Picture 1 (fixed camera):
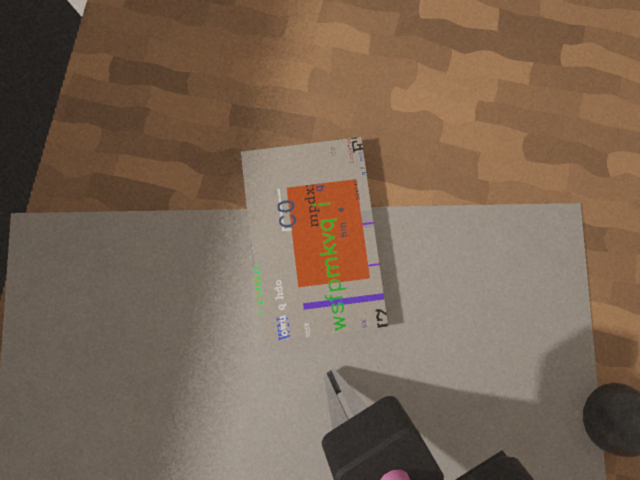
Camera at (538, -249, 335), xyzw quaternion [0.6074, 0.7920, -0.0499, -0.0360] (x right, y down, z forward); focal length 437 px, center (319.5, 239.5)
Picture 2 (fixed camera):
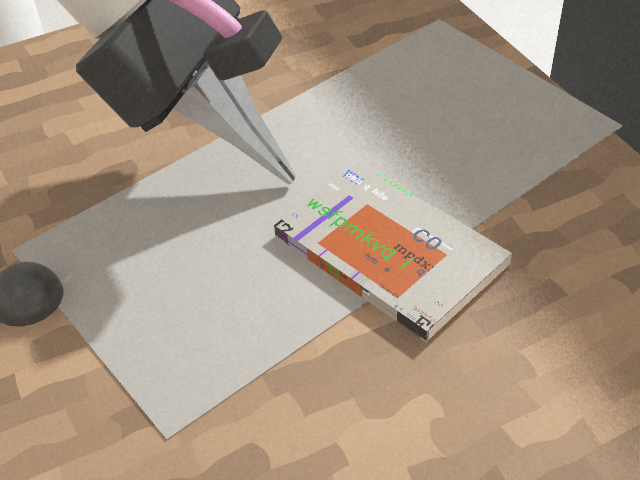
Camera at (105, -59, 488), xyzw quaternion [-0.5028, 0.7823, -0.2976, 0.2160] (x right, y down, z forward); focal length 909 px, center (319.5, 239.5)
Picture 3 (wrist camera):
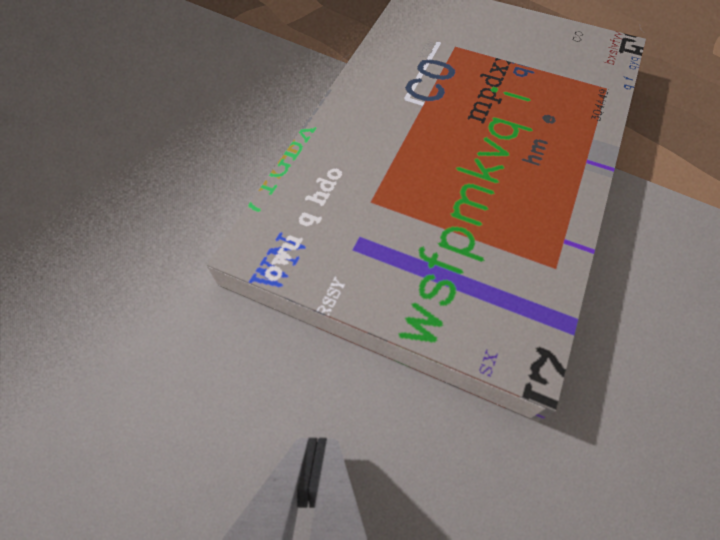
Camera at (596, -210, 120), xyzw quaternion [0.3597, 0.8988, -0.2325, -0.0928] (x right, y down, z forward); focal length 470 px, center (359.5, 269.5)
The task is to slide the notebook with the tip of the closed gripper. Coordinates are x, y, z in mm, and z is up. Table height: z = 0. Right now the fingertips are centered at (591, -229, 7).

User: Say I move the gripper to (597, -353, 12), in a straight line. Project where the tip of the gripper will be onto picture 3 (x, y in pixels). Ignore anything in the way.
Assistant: (37, 148)

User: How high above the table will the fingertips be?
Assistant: 12 mm

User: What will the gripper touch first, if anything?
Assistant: Nothing

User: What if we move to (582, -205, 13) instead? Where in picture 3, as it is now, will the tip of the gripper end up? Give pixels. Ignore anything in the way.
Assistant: (424, 496)
